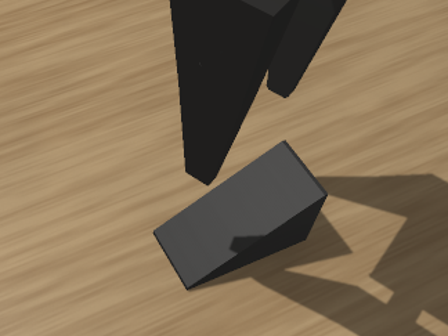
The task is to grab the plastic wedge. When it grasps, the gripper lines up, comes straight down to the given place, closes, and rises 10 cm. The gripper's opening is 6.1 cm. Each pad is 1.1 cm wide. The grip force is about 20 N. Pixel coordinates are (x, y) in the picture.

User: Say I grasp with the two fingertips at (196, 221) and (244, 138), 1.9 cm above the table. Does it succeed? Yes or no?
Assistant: No
